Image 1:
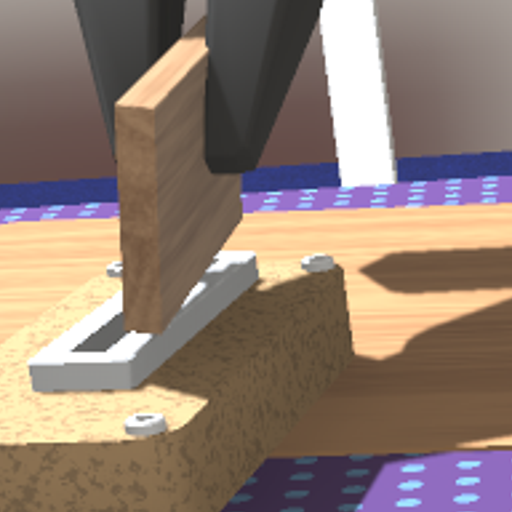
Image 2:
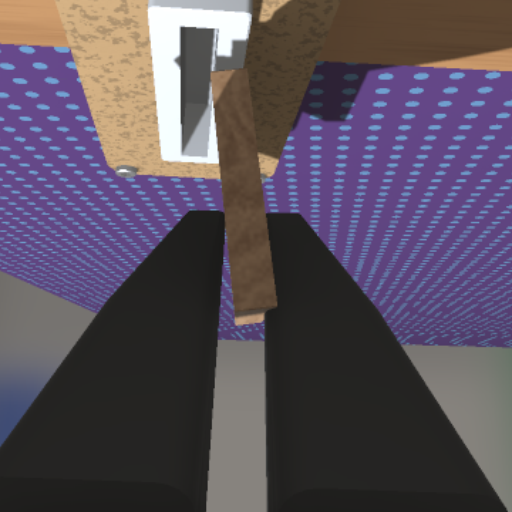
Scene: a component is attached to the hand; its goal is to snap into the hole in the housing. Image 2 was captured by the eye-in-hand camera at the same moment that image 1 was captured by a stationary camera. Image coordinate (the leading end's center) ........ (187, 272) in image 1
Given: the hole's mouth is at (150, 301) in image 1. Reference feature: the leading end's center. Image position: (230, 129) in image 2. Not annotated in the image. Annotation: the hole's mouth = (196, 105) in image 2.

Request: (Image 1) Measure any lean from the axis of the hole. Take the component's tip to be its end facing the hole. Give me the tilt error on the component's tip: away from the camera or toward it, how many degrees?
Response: Away from the camera, 6°
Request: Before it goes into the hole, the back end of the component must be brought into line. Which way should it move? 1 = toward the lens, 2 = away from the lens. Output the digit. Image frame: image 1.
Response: 2
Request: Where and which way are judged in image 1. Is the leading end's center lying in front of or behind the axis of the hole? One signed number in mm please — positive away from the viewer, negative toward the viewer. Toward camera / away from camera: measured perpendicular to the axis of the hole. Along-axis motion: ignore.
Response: -2.4
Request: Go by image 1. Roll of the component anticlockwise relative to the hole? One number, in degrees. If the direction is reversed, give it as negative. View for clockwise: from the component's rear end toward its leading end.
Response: 4
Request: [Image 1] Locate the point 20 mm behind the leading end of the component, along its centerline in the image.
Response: (183, 160)
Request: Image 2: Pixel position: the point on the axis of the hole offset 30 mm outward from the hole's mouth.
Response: (186, 246)
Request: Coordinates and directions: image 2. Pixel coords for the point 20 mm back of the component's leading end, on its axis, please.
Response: (240, 224)
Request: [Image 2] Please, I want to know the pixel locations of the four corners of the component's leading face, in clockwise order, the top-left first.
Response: (210, 71), (247, 67), (243, 166), (219, 168)
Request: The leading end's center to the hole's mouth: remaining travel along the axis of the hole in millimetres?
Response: 5.1 mm
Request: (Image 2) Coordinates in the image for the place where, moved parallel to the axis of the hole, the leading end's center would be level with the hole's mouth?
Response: (231, 107)
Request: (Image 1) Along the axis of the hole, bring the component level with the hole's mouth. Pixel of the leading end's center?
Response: (191, 300)
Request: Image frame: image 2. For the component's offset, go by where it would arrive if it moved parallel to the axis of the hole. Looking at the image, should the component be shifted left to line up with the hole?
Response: Yes
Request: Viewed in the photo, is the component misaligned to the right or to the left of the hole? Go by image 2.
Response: Right
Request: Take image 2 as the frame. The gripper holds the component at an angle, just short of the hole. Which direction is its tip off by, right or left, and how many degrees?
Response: Left, 9 degrees
